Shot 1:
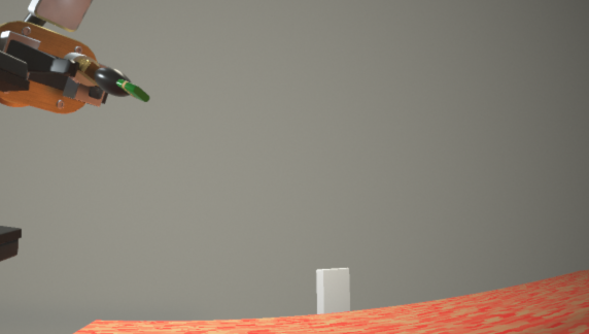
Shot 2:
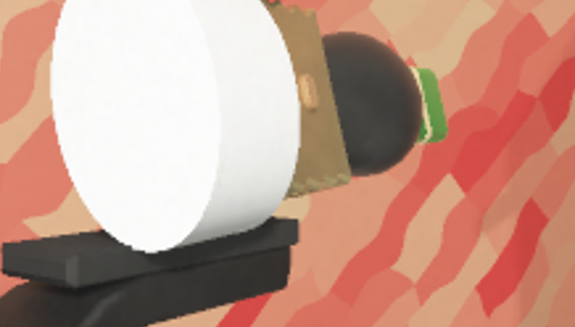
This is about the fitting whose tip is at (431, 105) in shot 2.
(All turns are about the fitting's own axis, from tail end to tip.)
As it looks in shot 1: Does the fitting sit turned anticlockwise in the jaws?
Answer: no

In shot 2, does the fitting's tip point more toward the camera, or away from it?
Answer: away
